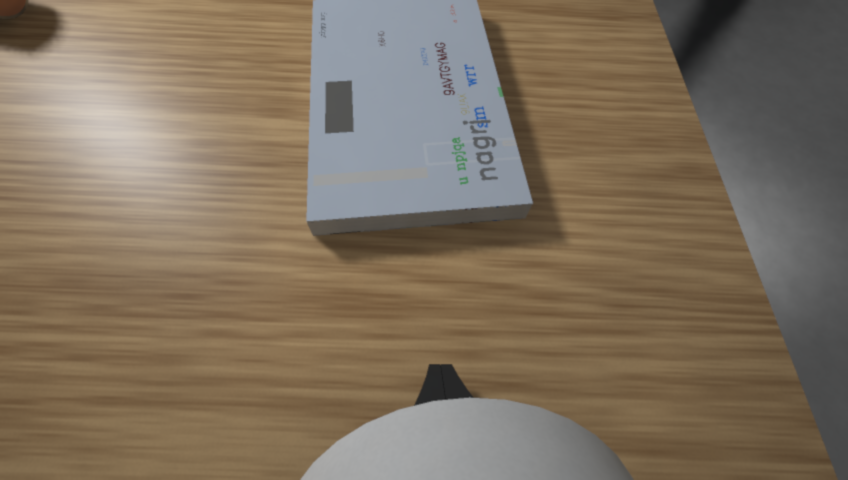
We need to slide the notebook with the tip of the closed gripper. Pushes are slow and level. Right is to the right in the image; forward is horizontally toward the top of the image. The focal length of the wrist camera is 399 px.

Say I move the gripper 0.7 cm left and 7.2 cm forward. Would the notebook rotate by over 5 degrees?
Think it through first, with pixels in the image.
The push goes from (440, 369) to (419, 194).
In the image, it goes mostly up.
The center of mass is at (406, 96).
The push's line passes through the center of mass.
Pushing up, through the center of mass, slides it with almost no turn.
Answer: No.

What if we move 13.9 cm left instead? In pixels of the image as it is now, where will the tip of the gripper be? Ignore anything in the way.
(27, 367)
